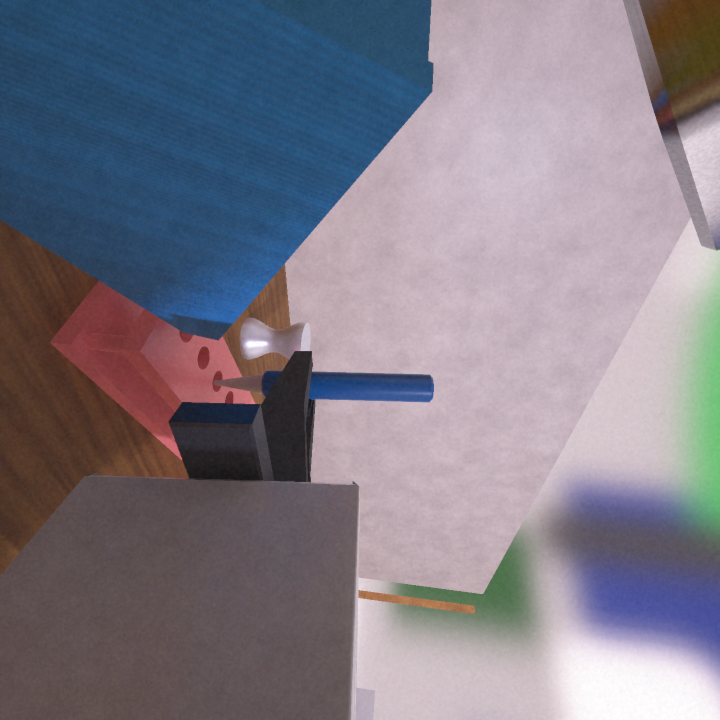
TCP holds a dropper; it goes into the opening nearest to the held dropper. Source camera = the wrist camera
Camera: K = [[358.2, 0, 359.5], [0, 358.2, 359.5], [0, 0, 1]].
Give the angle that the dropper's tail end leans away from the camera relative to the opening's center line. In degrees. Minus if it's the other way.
2

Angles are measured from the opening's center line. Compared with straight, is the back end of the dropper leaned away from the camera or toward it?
Away from the camera

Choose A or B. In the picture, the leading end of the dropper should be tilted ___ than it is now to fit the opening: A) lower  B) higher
B

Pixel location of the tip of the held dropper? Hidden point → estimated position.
x=214, y=382

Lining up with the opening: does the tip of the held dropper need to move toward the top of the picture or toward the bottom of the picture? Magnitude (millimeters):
Up, 1 mm

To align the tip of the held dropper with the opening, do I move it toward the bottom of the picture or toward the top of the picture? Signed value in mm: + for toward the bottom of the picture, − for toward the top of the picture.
-1

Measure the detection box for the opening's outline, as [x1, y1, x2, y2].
[212, 370, 222, 391]

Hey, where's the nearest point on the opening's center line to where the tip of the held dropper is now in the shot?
x=218, y=381

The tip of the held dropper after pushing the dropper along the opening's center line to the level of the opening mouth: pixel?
x=214, y=382

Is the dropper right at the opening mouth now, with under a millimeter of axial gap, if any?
Yes

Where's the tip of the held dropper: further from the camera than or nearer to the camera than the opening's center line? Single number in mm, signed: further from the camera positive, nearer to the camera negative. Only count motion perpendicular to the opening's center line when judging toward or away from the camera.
-3

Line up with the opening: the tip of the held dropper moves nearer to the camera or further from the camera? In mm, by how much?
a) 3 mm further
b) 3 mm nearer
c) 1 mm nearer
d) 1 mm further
a

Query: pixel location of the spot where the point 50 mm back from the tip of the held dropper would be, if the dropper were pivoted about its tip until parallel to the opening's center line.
x=340, y=395

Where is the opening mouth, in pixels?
x=217, y=381

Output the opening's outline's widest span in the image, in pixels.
21 px

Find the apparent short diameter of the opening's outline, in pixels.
10 px
